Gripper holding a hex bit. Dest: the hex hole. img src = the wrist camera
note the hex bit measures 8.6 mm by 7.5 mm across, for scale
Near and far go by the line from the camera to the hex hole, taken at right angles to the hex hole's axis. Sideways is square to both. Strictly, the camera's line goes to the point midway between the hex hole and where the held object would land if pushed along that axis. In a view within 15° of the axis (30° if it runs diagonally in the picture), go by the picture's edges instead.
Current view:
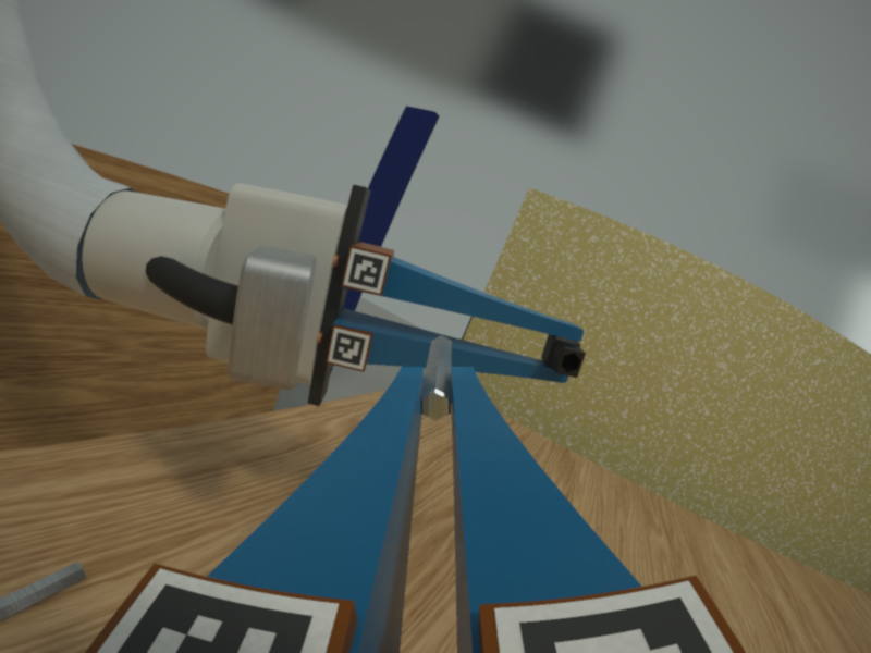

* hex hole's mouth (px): [570, 362]
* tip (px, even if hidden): [441, 346]
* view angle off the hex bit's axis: 15°
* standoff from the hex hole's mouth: 17.4 mm
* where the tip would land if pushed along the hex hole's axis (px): [441, 335]
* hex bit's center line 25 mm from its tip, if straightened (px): [440, 366]
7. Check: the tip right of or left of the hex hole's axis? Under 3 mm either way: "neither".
left
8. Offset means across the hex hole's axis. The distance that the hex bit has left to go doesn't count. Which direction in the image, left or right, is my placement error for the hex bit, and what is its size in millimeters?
Left, 43.1 mm
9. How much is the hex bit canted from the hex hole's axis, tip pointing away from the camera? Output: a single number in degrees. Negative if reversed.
1
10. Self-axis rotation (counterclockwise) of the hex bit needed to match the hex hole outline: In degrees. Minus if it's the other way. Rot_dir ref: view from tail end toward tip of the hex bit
-15
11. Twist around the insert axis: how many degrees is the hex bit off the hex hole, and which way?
15°, counterclockwise
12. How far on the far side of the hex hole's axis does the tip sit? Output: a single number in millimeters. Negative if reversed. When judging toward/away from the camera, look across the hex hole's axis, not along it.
-38.1
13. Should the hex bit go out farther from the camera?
Yes
